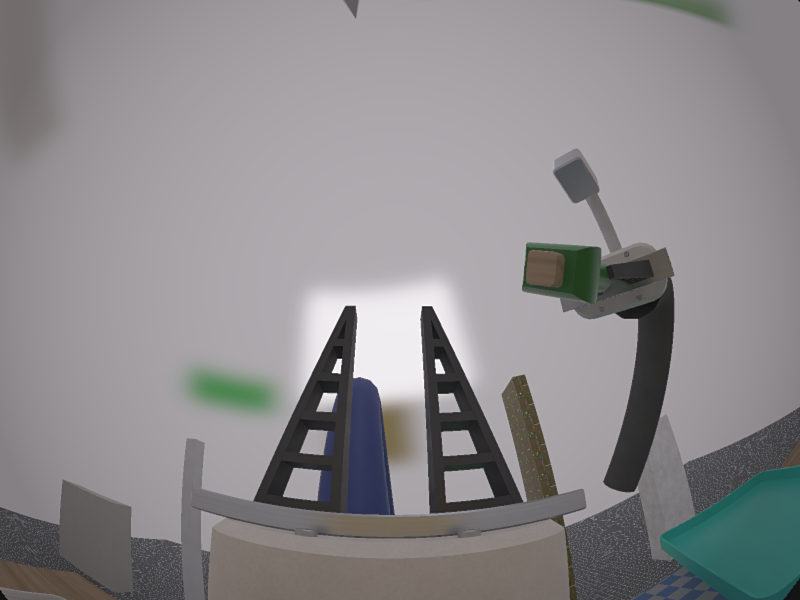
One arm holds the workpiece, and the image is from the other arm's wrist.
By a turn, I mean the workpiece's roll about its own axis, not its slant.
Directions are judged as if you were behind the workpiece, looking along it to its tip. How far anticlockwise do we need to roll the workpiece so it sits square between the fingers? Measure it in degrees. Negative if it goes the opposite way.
-25
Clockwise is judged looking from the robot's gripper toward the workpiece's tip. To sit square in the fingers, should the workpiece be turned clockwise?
yes
